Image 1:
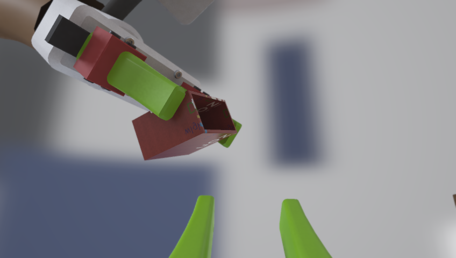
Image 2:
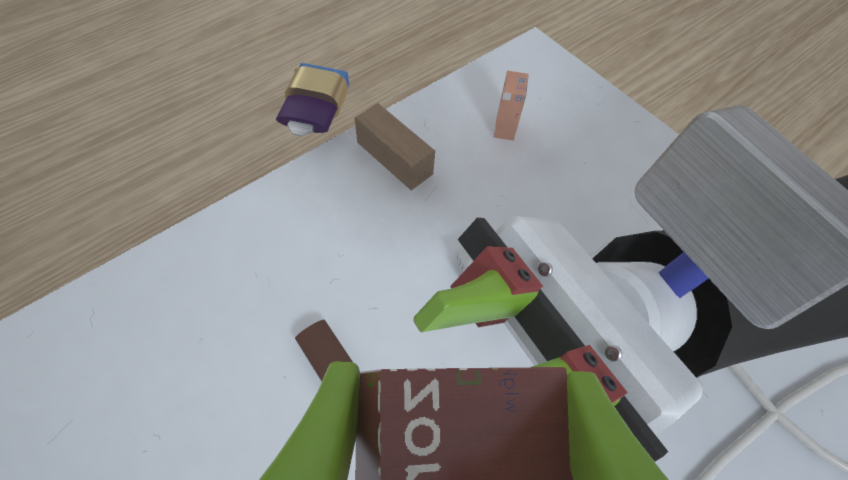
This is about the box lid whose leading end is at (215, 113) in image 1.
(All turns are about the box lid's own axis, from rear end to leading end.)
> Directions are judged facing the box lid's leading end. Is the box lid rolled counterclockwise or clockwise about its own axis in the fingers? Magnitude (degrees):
counterclockwise, 19 degrees
